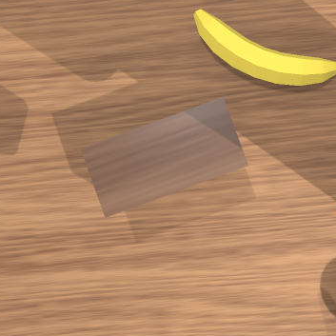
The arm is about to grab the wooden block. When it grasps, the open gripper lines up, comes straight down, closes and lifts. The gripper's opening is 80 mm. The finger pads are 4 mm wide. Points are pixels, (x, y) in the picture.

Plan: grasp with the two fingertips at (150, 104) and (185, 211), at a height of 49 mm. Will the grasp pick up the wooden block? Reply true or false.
true
